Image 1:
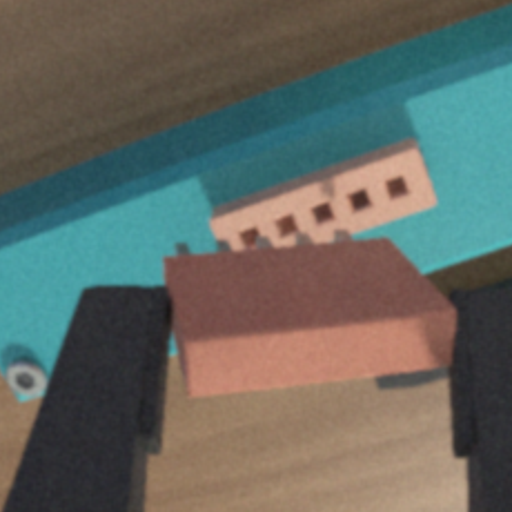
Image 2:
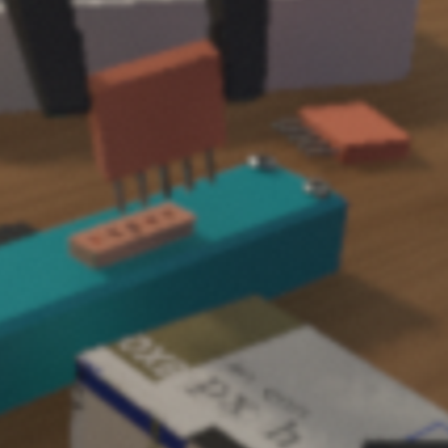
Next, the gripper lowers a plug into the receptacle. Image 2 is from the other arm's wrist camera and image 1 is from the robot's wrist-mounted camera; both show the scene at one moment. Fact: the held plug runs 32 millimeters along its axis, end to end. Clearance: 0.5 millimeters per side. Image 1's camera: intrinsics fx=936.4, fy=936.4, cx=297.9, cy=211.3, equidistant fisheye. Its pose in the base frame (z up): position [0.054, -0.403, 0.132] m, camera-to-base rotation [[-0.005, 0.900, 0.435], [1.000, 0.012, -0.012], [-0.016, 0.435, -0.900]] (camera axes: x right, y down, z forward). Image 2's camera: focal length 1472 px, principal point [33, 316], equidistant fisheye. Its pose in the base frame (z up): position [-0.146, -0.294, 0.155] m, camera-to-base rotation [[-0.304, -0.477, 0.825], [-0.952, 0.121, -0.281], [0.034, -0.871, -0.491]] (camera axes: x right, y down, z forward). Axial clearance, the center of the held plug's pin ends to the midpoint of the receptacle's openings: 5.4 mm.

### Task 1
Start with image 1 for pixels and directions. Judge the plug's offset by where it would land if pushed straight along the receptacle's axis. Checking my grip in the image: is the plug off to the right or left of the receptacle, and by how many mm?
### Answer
Left, 8 mm
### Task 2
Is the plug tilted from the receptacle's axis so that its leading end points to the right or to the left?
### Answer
Left
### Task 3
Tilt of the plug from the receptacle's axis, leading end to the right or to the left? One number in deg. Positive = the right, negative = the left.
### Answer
-13
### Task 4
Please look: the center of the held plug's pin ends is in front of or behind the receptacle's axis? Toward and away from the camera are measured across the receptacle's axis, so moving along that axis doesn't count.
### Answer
Behind
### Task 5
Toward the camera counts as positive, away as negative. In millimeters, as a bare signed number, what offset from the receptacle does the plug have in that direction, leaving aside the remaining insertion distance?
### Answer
-2
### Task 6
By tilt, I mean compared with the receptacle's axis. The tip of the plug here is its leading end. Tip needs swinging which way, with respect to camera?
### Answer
Toward the camera.
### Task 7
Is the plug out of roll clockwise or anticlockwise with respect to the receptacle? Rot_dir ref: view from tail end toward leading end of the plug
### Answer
Clockwise
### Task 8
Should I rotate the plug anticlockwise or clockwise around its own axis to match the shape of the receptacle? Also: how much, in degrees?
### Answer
22 deg anticlockwise
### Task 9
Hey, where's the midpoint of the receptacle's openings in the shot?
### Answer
[322, 213]
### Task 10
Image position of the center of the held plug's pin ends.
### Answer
[261, 241]
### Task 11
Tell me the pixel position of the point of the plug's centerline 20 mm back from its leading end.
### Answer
[296, 304]
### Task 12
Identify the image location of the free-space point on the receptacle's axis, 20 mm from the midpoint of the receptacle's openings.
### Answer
[323, 291]
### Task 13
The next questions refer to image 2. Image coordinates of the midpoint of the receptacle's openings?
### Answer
[134, 226]
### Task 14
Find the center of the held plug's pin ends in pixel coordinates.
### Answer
[167, 196]
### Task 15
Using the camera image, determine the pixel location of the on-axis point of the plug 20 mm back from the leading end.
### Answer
[157, 115]
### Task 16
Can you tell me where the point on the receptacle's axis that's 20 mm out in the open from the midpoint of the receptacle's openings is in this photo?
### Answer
[140, 136]
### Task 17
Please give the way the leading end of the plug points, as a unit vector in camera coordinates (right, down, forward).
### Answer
[0.16, 0.75, 0.65]
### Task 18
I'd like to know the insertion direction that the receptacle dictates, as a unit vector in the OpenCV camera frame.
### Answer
[-0.03, 0.87, 0.49]
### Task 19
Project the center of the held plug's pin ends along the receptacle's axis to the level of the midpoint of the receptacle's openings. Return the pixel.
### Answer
[165, 219]
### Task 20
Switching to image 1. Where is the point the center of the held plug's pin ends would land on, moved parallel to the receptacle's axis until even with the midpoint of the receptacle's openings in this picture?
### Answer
[263, 222]
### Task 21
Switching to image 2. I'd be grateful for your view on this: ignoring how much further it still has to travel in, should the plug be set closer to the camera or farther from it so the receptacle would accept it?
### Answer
closer
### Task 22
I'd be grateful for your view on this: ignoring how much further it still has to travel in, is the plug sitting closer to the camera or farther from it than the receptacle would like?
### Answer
farther
